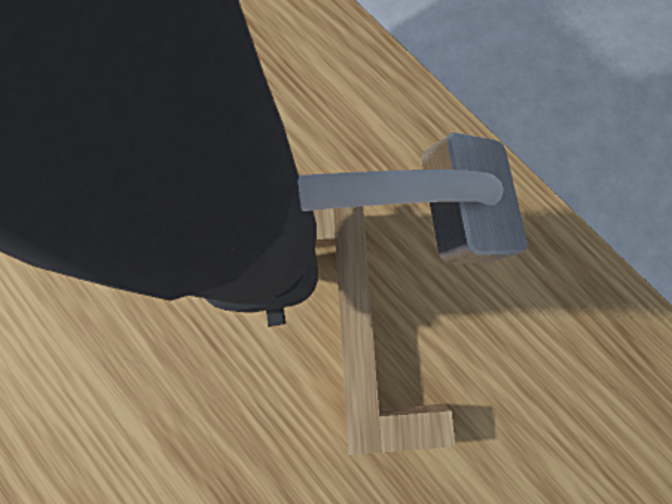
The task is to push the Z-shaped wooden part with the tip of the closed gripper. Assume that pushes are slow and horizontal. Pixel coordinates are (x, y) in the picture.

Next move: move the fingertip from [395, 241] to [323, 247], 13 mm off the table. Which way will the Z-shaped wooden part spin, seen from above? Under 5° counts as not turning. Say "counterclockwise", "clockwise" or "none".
counterclockwise
